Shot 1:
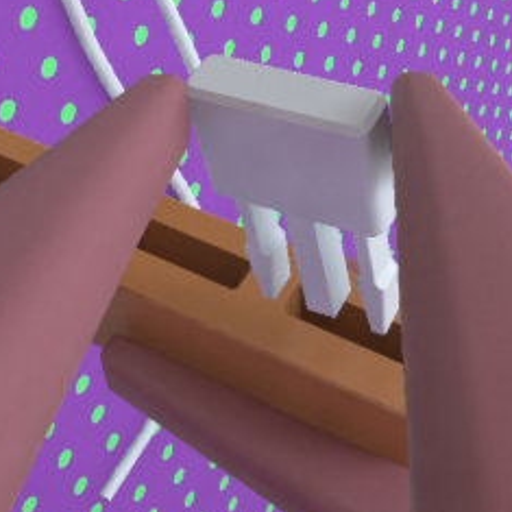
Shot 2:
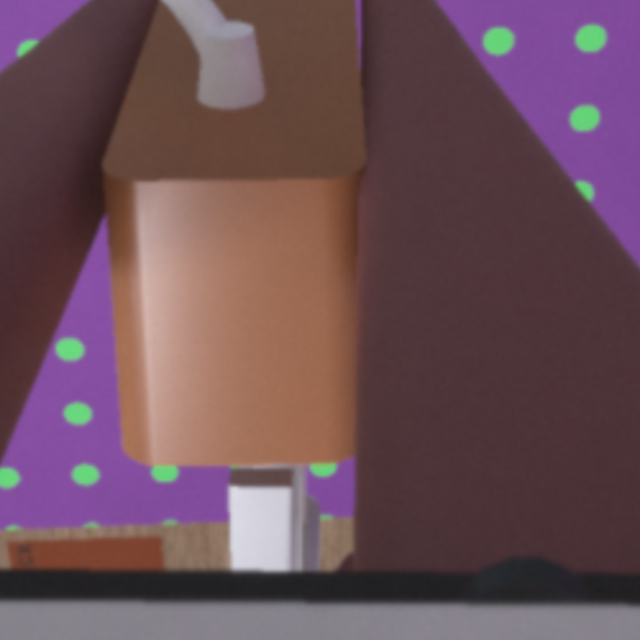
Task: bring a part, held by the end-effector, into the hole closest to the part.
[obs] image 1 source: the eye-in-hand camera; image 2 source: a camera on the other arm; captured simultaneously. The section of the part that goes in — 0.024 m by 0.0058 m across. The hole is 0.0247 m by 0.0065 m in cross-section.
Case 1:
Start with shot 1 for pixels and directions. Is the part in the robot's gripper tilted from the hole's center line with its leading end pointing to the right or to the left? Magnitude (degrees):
6 degrees right
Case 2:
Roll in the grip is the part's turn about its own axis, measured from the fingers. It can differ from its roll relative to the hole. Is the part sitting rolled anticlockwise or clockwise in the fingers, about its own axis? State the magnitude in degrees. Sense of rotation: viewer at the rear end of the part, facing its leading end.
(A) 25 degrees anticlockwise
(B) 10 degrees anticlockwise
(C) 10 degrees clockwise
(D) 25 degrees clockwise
D
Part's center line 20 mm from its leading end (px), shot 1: (310, 217)
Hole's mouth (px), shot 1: (356, 324)
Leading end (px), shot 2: (269, 404)
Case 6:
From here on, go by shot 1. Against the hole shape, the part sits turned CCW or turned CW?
CCW
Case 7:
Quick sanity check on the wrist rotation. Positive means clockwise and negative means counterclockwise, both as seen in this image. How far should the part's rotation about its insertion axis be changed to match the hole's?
2°
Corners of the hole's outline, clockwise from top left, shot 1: (299, 281), (434, 338), (417, 370), (280, 311)
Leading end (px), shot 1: (329, 301)
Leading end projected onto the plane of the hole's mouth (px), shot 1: (331, 327)
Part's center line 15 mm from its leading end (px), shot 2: (271, 519)
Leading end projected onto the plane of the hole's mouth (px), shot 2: (267, 335)
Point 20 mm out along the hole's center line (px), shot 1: (354, 252)
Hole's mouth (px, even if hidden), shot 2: (240, 355)
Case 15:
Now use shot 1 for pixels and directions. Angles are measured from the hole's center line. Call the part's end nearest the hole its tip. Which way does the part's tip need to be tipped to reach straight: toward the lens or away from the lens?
Away from the lens, by 4°.
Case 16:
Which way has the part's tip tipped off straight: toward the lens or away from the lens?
Toward the lens, by 4°.
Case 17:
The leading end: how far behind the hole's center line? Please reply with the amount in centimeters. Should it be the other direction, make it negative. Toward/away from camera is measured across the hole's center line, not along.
0.0
